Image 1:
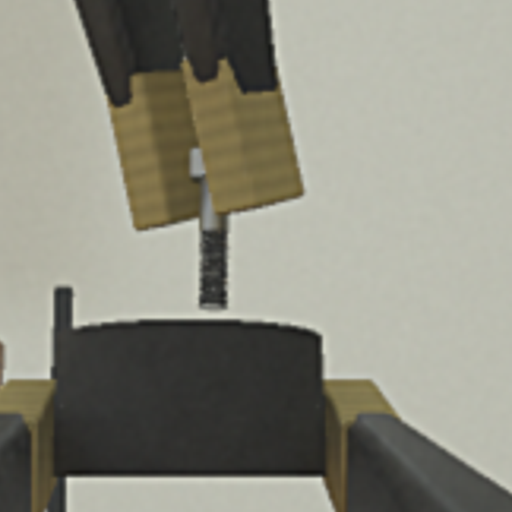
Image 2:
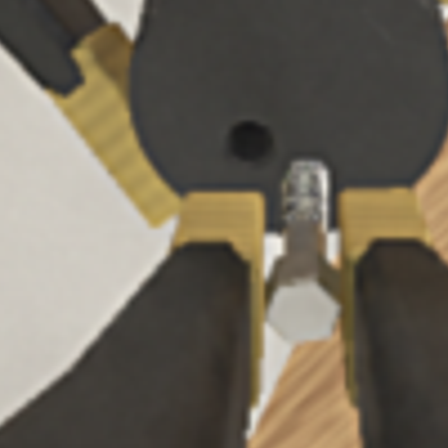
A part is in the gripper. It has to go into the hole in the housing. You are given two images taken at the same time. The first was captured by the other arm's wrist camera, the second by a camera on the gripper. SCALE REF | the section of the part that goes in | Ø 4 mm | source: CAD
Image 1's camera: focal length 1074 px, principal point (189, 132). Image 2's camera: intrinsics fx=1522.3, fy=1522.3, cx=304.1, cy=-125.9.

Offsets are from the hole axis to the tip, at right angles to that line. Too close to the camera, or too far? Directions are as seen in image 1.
Too far.
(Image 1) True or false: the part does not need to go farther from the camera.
True
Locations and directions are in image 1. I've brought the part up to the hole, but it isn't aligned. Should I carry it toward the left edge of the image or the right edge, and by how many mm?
The right edge, 3.7 mm
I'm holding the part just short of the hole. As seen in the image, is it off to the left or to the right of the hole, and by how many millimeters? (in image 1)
To the left, 3.7 mm
